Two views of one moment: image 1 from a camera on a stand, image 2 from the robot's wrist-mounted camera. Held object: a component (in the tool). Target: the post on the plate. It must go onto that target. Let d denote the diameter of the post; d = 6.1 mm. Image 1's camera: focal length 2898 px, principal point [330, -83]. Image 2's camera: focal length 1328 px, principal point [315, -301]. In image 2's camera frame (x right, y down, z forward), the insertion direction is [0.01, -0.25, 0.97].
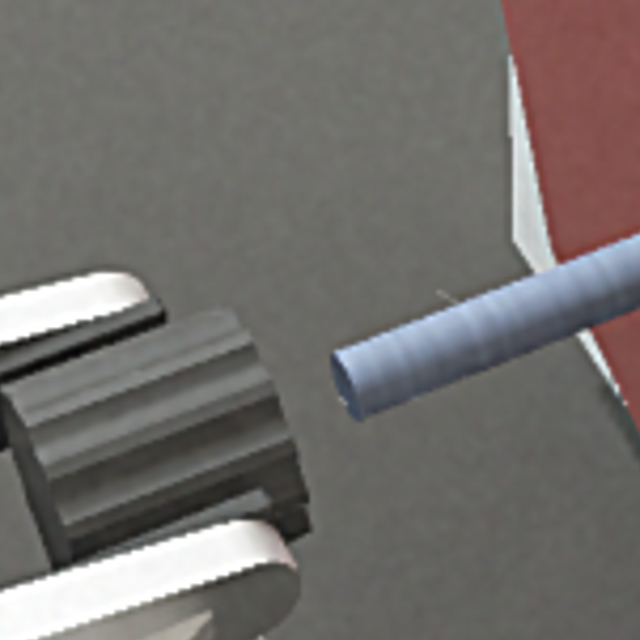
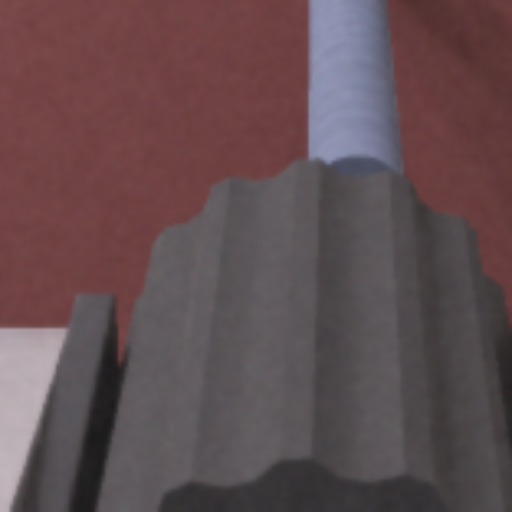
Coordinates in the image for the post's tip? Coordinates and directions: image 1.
[345, 387]
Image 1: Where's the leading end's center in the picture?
[262, 420]
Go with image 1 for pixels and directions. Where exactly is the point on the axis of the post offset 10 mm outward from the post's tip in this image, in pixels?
[238, 429]
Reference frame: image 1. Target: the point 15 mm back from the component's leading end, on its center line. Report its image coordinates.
[99, 483]
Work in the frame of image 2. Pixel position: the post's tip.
[357, 199]
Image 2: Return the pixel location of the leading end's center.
[320, 321]
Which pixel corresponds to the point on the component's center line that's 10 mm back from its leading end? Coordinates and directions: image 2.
[316, 465]
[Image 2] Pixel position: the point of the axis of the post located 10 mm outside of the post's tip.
[361, 313]
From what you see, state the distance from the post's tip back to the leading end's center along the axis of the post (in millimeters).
7.0
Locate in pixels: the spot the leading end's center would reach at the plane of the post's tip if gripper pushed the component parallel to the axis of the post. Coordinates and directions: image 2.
[320, 242]
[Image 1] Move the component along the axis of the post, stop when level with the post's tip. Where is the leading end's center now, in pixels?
[335, 391]
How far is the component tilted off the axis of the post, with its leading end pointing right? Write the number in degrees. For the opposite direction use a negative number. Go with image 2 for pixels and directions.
1
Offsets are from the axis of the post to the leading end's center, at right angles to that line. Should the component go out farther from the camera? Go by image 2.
No
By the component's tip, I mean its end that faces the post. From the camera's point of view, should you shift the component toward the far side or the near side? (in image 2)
The near side
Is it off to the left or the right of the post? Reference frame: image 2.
left
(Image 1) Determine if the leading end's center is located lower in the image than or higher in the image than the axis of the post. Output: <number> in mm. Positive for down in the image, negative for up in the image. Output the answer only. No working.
0.0
